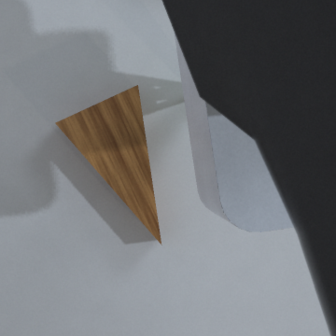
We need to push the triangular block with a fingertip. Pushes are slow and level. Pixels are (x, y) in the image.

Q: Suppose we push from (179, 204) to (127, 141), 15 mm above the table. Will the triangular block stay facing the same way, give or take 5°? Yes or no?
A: Yes
